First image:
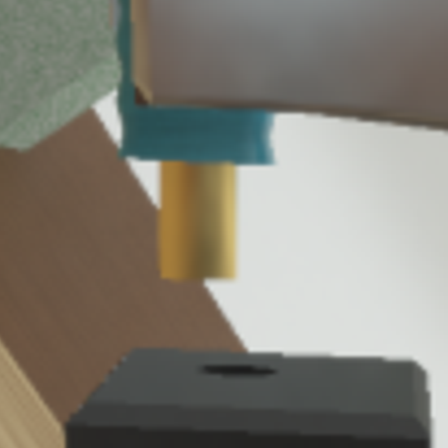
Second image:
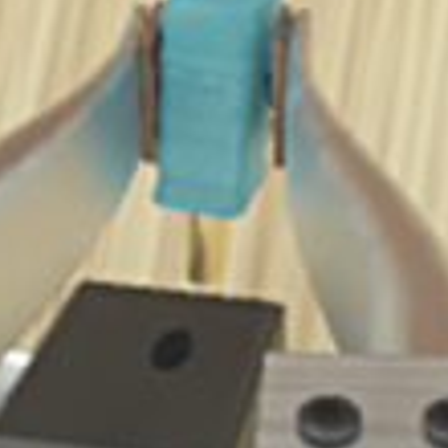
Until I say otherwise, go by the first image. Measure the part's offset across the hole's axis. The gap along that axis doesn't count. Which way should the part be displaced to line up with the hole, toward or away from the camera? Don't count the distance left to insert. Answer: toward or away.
toward
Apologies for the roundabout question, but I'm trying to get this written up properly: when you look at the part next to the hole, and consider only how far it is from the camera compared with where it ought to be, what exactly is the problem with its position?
It's too far from the camera
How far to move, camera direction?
4 mm toward the camera.
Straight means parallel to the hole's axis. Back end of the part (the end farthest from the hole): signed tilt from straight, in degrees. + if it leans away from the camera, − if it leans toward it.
4°
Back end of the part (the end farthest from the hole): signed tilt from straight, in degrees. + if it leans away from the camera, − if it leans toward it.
4°
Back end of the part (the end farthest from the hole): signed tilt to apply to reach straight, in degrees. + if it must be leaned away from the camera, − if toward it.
-4°
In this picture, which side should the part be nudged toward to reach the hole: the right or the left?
It should be nudged toward the right.
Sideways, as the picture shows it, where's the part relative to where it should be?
Too far left
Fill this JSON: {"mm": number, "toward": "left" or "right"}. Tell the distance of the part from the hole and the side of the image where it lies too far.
{"mm": 5, "toward": "left"}
